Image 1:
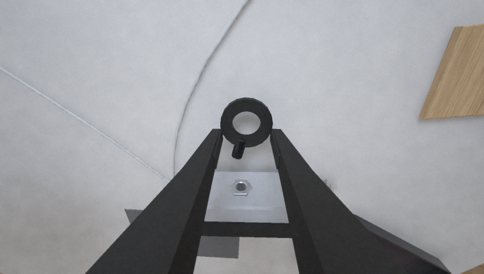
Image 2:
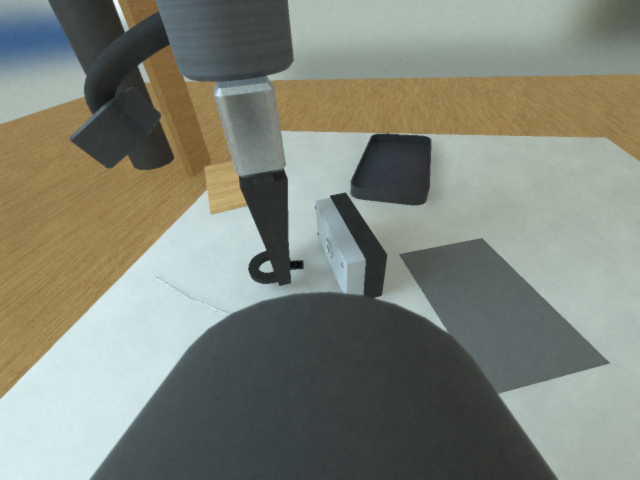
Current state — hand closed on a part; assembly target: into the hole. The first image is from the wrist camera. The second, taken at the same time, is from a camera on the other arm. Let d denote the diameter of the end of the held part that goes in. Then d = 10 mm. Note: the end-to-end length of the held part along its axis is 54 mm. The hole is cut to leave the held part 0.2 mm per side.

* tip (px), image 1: (236, 156)
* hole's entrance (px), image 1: (240, 186)
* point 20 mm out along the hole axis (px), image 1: (240, 169)
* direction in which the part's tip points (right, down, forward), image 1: [-0.25, 0.85, 0.47]
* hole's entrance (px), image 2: (327, 248)
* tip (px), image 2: (303, 264)
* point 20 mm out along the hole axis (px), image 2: (308, 253)
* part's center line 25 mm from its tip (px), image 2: (278, 265)
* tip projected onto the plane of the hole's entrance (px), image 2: (329, 258)
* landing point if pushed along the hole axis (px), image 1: (237, 178)
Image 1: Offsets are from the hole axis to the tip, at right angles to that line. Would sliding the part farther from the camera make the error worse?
Yes
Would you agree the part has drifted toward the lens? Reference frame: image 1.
No
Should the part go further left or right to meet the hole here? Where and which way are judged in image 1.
right
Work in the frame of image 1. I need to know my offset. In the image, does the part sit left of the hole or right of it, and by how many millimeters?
Left of it, 3.2 mm
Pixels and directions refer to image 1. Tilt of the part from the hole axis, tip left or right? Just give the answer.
left
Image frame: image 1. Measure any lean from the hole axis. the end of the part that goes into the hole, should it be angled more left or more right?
right
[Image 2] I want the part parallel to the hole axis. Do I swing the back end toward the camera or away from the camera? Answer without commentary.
toward
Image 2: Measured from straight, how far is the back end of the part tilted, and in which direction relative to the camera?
11.4°, away from the camera
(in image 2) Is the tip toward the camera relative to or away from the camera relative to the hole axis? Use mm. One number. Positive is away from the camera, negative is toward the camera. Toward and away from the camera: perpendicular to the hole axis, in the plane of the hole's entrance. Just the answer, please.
+4.2
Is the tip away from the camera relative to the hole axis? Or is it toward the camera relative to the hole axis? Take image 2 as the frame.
away
